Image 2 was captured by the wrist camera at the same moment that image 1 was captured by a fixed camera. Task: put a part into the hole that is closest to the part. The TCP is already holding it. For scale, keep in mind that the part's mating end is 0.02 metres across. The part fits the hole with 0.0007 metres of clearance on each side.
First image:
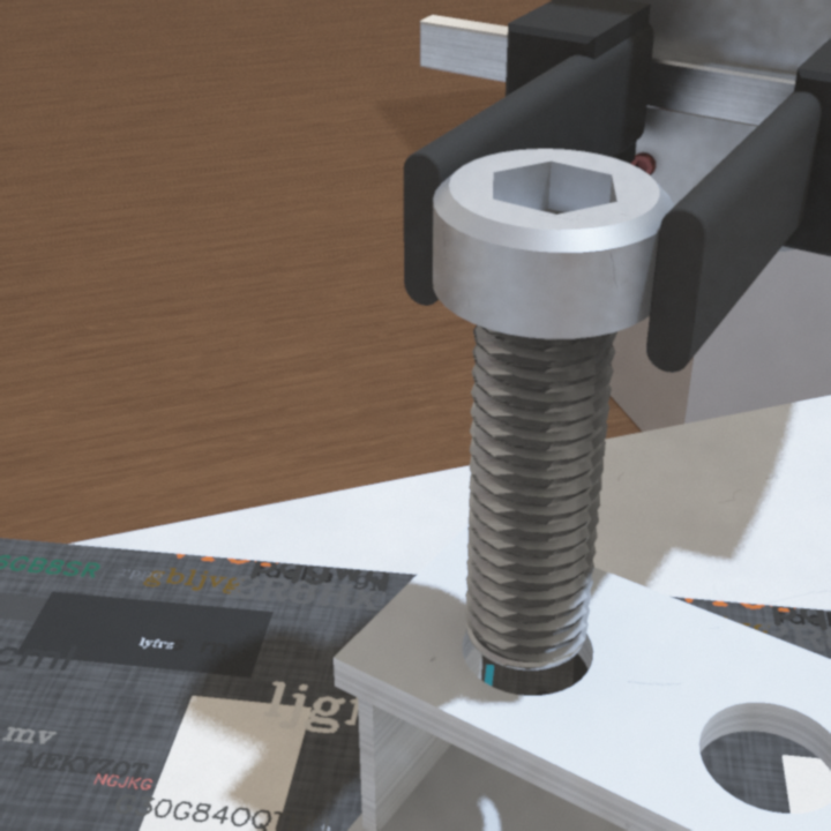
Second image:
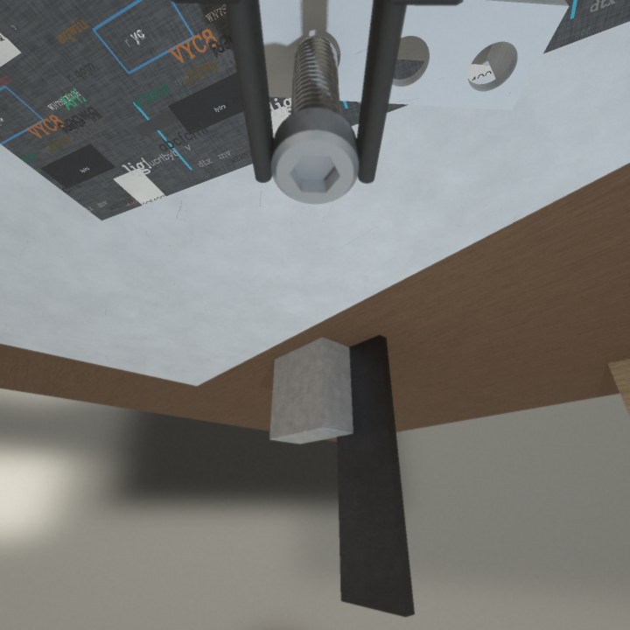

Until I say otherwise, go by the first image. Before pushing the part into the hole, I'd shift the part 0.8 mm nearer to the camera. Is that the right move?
Yes. It's already straight, so go ahead.
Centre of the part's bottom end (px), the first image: (525, 630)
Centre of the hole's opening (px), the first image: (527, 648)
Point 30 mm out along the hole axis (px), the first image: (537, 500)
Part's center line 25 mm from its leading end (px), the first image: (533, 506)
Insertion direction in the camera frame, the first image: [0.00, 0.84, 0.54]
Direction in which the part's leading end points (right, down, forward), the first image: [0.00, 0.84, 0.54]
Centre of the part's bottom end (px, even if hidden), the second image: (315, 59)
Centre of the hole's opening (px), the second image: (317, 57)
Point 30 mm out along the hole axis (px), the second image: (317, 94)
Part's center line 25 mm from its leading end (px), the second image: (315, 91)
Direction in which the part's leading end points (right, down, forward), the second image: [0.00, -0.88, 0.48]
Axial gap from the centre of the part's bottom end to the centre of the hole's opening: 3.1 mm
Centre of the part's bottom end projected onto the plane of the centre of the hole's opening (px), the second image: (315, 56)
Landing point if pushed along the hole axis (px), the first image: (524, 644)
